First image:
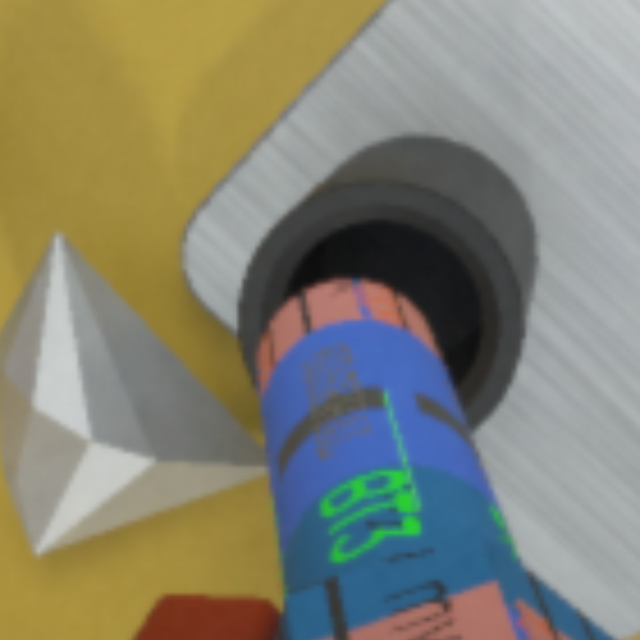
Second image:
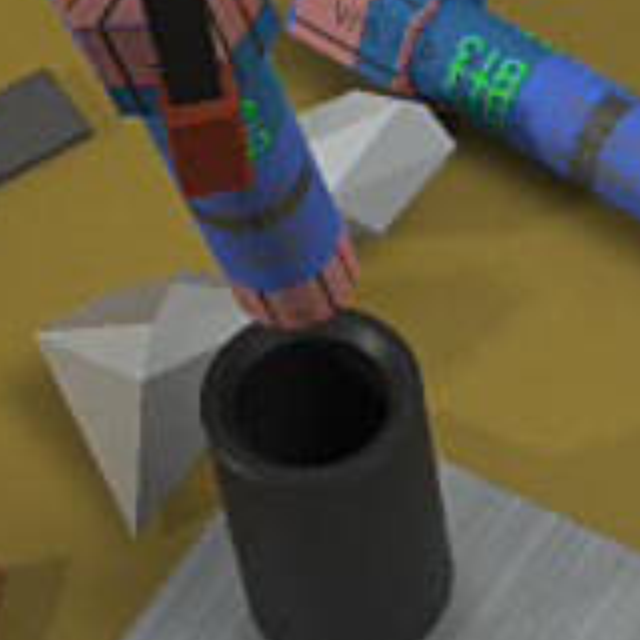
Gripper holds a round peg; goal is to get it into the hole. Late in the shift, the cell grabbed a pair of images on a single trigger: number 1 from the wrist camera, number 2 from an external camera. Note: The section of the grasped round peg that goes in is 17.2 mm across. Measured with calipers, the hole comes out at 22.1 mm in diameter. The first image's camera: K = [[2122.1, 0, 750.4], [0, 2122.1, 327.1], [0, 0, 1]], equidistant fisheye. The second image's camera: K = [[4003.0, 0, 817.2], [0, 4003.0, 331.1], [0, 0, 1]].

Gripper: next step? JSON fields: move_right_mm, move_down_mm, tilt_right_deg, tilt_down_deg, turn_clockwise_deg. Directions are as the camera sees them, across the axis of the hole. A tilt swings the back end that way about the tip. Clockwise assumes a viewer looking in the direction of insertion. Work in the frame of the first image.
{"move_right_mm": -0.1, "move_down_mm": 1.2, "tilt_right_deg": -11, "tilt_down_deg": -7, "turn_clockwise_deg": 0}
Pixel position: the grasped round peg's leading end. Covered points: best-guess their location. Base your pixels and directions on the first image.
x=347, y=368
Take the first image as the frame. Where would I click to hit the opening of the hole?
x=379, y=324
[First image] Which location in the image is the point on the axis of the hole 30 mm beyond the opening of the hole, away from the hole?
x=346, y=383
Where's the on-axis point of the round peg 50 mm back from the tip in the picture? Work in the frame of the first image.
x=402, y=582
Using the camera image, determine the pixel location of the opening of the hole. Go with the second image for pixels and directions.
x=310, y=393
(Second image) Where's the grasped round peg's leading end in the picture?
x=293, y=269
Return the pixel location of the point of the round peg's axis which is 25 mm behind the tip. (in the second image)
x=255, y=191
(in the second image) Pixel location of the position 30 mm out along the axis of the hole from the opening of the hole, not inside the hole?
x=283, y=266
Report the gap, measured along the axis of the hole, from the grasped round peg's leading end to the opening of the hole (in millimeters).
29 mm
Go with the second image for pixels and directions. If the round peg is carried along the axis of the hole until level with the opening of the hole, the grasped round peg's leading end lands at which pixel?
x=319, y=391
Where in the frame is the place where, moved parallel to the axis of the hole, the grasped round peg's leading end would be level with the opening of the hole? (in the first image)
x=379, y=313
